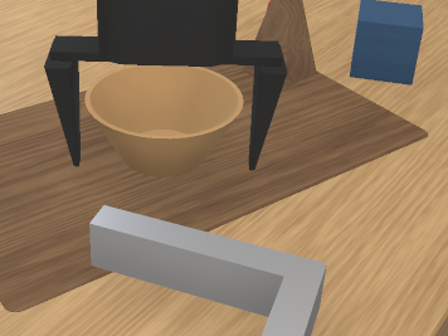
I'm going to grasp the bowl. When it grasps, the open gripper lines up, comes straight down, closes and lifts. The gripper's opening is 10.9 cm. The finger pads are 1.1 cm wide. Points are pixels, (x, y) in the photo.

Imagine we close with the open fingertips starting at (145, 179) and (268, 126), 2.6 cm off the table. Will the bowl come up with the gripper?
No.
